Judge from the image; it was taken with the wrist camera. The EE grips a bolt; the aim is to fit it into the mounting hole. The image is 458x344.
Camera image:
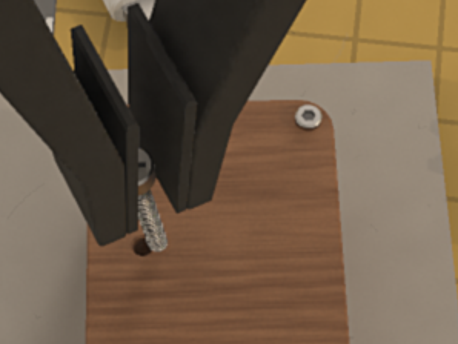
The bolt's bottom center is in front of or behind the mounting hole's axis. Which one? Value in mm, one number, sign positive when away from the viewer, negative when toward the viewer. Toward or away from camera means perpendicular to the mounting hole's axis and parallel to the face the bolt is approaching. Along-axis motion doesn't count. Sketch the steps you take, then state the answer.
Bottom at (158, 243), mounting hole at (142, 246)
Gap along the axis ≈ 2.3 mm
Pushed straight in, it lands at (158, 248)
Its miss has a component of 3.4 px toward the viewer
Scale that way ≈ 4.41 px/mm
Offset = 3.4 / 4.41 = 0.8 mm
So: -0.8
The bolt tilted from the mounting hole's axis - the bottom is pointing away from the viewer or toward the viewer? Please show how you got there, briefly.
Bottom at (158, 243)
20 mm back along its center line: (143, 200)
If it were straight, that would be at (155, 194)
The difference has a component of 4.5 px toward the viewer
At about 4.87 px/mm, that's 4.5 / 4.87 = 0.9 mm
Its top leans asin(0.9 / 20) = 3° that way, so its bottom points away from the viewer
So: away
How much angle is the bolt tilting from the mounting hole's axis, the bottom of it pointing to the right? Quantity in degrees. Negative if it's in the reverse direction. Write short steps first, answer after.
Bottom at (158, 243)
20 mm back along its center line: (143, 200)
If it were straight, that would be at (155, 194)
The difference has a component of 12.2 px to the left
At about 5.46 px/mm, that's 12.2 / 5.46 = 2.2 mm
Its top leans asin(2.2 / 20) = 6° that way, so its bottom points to the right
So: +6
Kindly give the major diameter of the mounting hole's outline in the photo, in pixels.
21 px
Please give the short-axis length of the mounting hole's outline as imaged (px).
18 px
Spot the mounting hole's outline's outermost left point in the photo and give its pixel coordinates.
(132, 247)
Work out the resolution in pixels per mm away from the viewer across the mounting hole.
4.4
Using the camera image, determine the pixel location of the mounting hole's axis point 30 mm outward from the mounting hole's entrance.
(134, 171)
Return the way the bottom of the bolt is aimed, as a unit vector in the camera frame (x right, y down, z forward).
[0.15, 0.25, 0.96]
